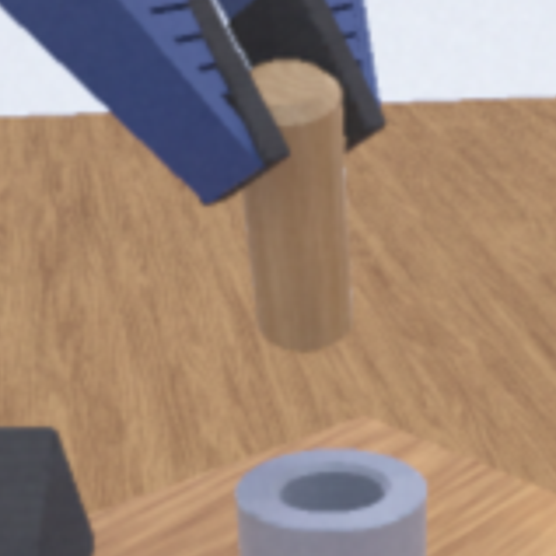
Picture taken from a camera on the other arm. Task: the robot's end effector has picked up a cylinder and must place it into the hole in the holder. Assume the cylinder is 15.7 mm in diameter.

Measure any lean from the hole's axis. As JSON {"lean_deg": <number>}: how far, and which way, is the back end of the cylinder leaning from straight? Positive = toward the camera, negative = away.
{"lean_deg": 20}
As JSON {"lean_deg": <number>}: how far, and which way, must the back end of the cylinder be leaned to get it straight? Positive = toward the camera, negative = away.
{"lean_deg": -20}
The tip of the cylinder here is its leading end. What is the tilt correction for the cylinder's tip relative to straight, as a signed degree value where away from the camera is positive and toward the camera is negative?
-20°
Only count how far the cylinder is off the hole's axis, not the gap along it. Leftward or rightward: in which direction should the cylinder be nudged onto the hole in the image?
Rightward
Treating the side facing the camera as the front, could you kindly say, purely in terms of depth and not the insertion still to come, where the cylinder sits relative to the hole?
Behind it
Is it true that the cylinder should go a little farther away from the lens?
No
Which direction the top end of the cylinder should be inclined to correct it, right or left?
It should be inclined to the right.
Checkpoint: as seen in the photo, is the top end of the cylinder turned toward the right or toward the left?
left
